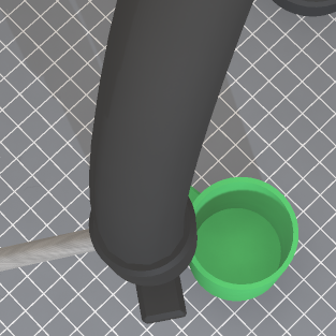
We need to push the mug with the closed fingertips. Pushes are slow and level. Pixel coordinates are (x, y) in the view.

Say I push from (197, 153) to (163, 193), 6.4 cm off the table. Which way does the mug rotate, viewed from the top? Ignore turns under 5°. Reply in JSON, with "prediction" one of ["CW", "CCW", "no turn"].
{"prediction": "CCW"}
